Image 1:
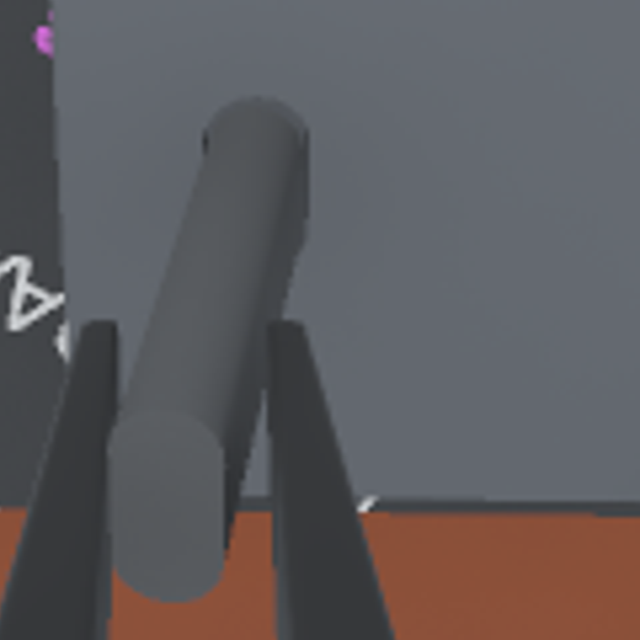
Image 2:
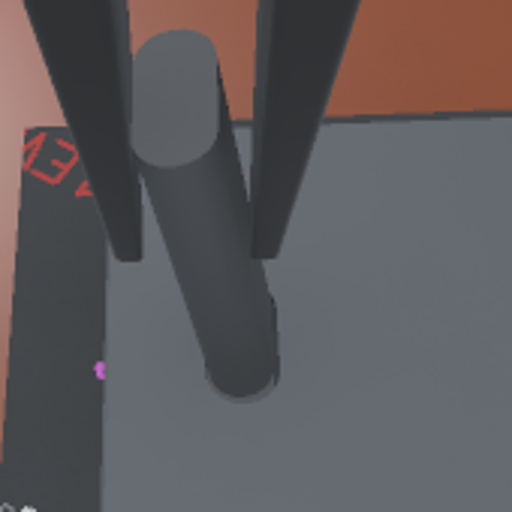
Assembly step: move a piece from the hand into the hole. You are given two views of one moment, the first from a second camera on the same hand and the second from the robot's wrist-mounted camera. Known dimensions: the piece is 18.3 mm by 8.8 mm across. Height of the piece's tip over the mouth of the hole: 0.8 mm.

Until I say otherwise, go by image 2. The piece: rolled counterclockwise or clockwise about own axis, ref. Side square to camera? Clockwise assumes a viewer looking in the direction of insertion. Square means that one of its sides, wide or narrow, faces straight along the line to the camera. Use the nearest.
Clockwise
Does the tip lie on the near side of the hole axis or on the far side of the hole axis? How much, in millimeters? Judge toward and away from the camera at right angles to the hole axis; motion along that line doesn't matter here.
Near side, 0.1 mm
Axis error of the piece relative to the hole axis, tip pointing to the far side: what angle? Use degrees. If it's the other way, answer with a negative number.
-1.0
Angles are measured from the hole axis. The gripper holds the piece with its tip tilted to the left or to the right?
The tip is tilted to the right.
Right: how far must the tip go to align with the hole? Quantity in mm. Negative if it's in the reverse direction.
0.1
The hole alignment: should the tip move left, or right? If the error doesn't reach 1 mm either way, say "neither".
neither
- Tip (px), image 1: [255, 193]
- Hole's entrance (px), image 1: [255, 187]
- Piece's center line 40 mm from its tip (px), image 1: [185, 441]
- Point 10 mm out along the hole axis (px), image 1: [255, 243]
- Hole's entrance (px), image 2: [241, 339]
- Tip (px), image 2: [241, 337]
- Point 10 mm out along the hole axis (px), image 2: [241, 301]
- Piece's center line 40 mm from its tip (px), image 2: [189, 150]
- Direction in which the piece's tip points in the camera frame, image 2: [0.17, 0.51, 0.84]
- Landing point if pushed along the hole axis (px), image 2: [241, 340]
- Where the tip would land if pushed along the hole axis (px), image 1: [255, 189]
